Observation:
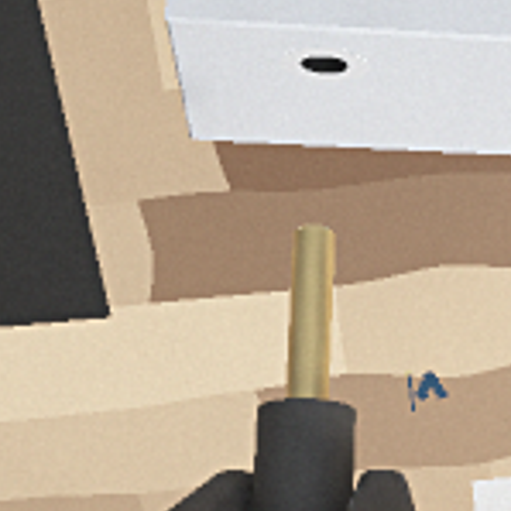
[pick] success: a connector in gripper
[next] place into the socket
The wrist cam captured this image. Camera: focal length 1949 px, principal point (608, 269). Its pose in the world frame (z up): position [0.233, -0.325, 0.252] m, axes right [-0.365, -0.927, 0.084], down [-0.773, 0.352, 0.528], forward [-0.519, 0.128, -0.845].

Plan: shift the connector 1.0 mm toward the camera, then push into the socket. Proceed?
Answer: Not yet. That move goes the wrong way. Shift the connector 1.0 mm away from the camera. Then guide it straight in.

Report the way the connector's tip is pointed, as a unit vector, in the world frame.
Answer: [0.57, -0.29, -0.77]

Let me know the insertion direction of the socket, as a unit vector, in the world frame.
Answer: [0.59, -0.30, -0.75]
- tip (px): (314, 229)
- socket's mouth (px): (324, 64)
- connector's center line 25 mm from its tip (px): (303, 484)
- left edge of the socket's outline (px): (300, 63)
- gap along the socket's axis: 17.5 mm
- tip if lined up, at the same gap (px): (316, 232)
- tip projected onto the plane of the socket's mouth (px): (322, 60)
